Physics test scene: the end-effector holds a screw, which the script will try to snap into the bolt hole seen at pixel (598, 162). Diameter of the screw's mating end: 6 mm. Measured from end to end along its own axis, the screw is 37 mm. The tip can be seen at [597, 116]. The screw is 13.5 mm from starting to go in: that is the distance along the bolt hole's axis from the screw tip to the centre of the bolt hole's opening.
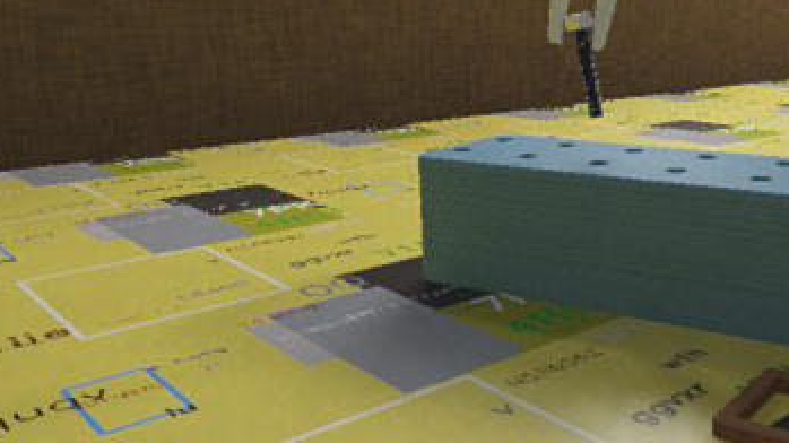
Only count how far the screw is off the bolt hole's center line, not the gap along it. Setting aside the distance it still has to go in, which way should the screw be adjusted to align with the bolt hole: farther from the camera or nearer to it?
Nearer
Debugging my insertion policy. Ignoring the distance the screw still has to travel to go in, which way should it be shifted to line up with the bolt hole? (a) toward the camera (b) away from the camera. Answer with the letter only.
a
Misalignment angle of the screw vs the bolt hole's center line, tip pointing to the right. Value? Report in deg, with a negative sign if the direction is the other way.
10.6
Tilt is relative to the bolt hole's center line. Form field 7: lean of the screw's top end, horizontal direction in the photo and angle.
Left, 10.6°
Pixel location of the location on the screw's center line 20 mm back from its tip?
[586, 62]
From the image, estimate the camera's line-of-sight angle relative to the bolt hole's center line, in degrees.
79.4°
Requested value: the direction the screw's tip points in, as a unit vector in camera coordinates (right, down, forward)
[0.18, 0.95, 0.24]
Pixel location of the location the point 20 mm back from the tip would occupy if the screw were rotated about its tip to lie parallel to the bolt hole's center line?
[596, 61]
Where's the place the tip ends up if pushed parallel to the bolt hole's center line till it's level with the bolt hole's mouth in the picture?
[597, 153]
